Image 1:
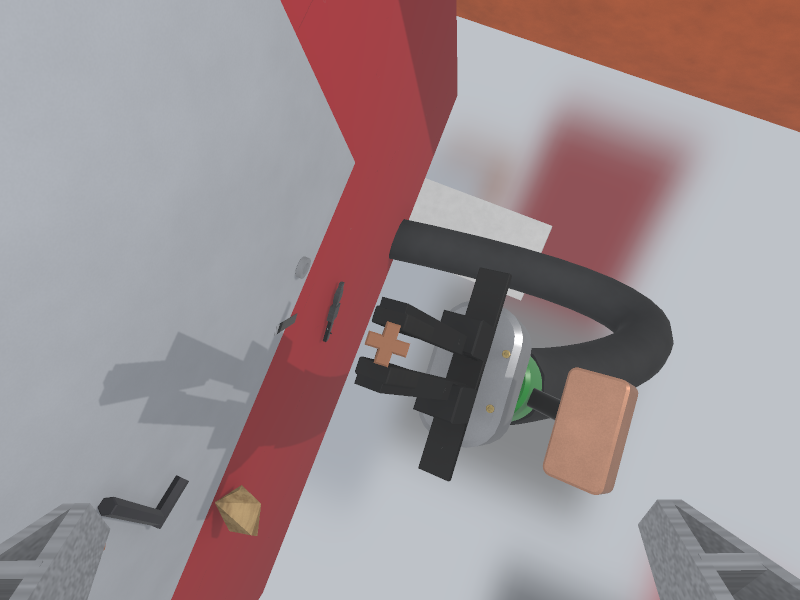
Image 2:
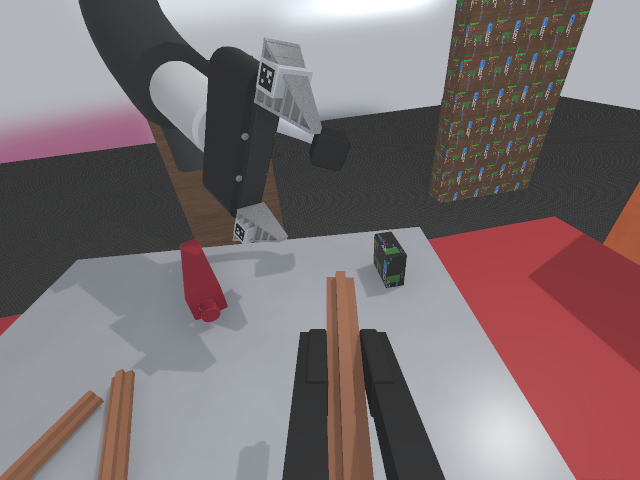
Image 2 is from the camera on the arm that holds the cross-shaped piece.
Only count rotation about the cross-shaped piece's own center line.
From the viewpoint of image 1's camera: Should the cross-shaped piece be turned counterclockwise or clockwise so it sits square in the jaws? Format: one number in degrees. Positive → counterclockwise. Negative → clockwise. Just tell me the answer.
0
